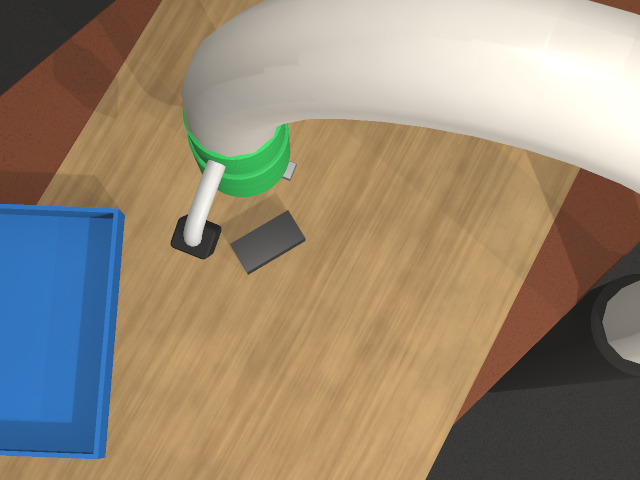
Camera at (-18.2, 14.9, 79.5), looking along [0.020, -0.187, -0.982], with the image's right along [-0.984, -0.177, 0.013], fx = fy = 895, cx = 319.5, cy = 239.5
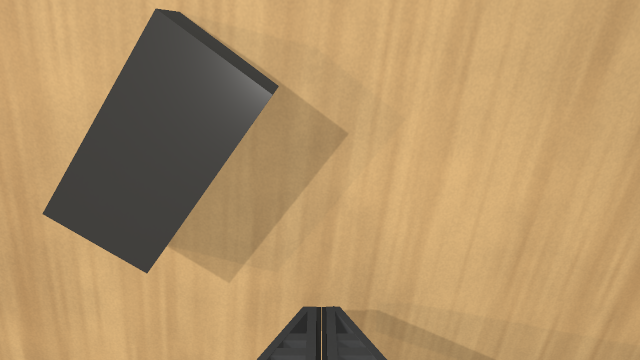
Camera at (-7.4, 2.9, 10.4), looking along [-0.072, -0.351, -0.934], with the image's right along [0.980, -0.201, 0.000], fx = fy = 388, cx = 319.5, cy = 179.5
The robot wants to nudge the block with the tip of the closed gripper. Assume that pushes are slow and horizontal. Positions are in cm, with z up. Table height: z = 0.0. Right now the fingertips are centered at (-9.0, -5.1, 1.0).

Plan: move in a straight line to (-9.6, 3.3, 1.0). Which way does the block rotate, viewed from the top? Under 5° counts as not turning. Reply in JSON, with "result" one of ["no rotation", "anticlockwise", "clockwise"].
{"result": "anticlockwise"}

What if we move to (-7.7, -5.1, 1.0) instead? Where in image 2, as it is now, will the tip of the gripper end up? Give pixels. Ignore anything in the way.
(365, 315)
